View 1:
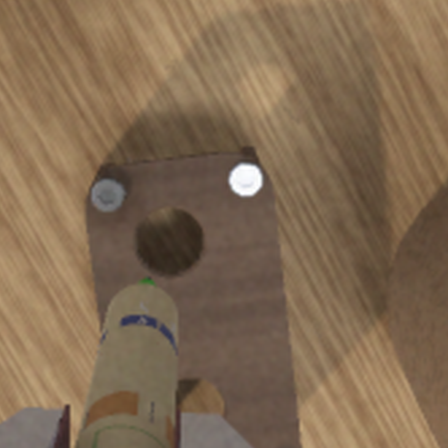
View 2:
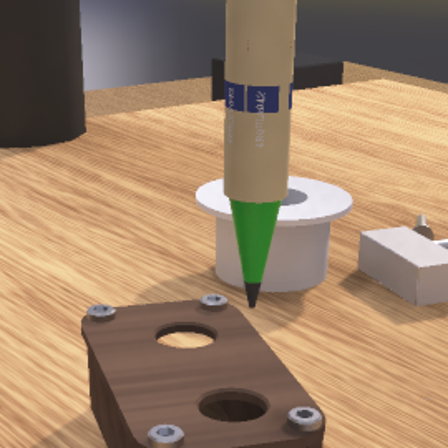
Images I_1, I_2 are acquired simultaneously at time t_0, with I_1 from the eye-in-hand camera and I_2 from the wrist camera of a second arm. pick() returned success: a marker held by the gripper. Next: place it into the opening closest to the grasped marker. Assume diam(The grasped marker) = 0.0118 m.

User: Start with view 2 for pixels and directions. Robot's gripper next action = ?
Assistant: Shift the marker 3 mm to the left and 3 mm toward the viewer. Then push it straight in.
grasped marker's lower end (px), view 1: (147, 279)
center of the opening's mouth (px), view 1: (170, 242)
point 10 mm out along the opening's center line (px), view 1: (169, 255)
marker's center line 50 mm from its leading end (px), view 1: (133, 384)
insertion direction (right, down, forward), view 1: [0.00, -0.16, 0.99]
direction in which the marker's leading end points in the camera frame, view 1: [0.00, -0.16, 0.99]
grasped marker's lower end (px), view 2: (252, 307)
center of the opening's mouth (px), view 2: (232, 404)
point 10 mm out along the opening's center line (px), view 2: (233, 359)
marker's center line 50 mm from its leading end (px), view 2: (260, 30)
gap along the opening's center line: 20 mm
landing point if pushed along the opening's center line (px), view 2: (249, 399)
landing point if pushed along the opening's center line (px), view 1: (151, 250)
